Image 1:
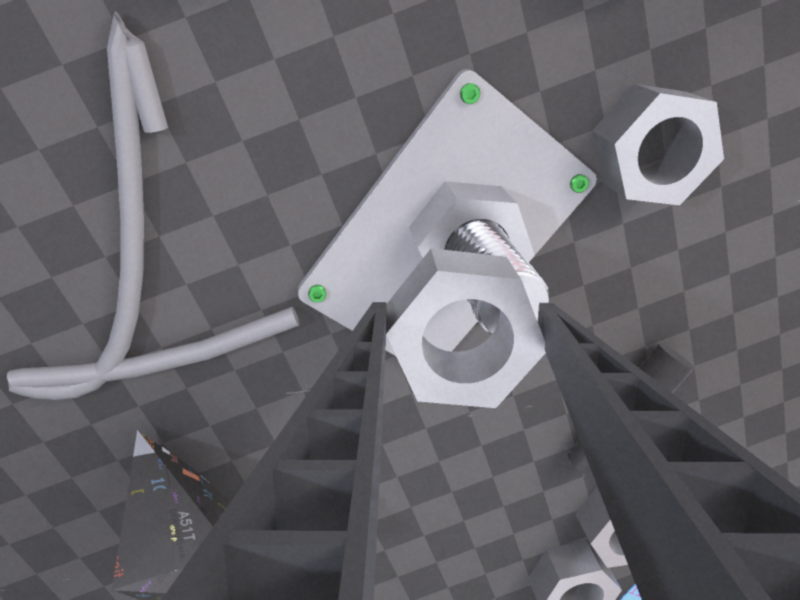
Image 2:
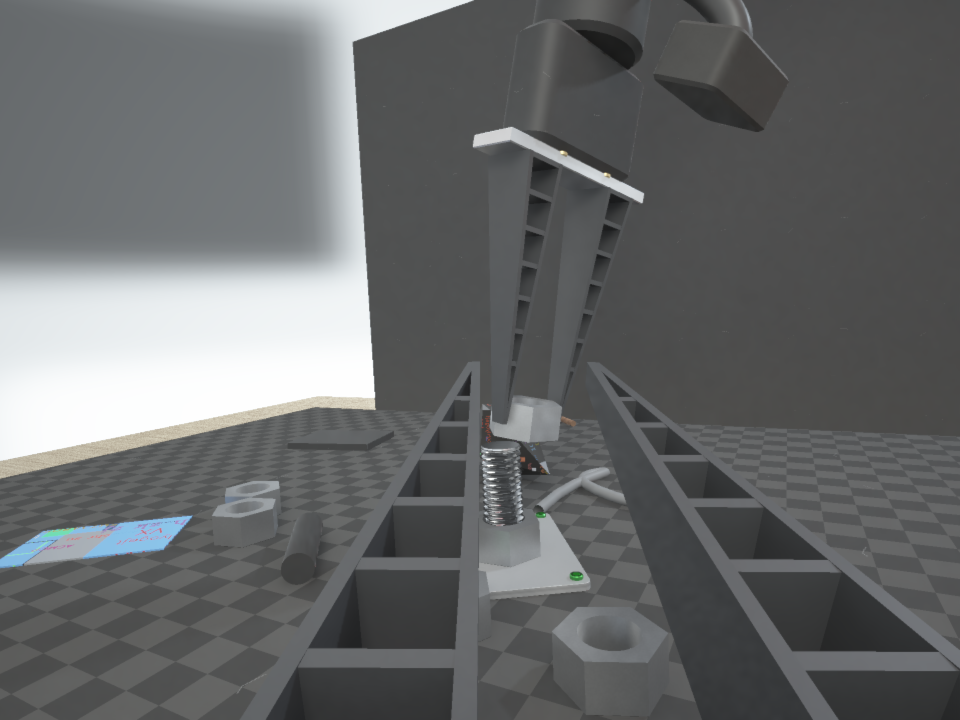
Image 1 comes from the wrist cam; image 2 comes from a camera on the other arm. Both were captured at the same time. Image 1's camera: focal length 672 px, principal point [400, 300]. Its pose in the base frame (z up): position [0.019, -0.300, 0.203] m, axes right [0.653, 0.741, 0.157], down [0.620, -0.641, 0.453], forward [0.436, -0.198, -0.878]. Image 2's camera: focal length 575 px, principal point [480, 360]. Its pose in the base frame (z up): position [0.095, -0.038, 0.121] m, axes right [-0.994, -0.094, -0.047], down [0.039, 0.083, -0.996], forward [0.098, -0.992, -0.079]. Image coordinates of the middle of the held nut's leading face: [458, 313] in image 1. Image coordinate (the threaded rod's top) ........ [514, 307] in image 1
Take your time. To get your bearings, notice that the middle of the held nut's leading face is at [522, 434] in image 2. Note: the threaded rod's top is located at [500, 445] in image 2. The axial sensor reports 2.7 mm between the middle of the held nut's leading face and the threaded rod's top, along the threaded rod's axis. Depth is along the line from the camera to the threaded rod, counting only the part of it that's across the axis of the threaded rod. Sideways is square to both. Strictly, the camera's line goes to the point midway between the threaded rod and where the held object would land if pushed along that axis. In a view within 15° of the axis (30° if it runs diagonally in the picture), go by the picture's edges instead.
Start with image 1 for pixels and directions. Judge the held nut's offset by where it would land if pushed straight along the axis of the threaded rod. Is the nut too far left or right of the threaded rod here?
left

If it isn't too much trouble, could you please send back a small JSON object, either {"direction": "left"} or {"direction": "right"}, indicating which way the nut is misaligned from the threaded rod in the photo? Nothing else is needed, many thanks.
{"direction": "left"}

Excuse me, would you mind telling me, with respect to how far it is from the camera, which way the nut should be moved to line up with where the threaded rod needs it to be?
Farther from the camera

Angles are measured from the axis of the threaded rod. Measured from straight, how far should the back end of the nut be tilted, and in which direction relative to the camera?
8°, away from the camera

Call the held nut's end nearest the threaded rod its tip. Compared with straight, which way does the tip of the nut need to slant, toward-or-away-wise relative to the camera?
Toward the camera

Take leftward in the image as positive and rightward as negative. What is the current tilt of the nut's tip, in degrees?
-2°

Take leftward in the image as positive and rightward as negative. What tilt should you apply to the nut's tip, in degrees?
2°

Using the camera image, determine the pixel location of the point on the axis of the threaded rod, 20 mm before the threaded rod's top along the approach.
[541, 347]

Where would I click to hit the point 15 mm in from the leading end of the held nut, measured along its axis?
[466, 338]

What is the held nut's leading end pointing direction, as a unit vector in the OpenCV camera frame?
[-0.05, -0.36, 0.93]

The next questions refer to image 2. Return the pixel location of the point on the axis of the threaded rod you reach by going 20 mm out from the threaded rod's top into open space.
[498, 404]

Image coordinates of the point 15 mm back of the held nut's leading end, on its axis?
[526, 405]

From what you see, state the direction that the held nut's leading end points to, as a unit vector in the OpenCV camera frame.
[-0.11, 0.99, 0.08]

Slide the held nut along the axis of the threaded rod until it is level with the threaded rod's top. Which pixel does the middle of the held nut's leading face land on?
[523, 439]

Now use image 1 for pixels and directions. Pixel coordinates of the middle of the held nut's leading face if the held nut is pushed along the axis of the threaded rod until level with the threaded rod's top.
[455, 308]

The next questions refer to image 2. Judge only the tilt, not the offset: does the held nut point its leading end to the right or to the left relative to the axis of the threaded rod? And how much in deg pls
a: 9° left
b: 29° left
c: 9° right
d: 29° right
a

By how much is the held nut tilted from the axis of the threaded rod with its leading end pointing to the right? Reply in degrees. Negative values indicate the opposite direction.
-9
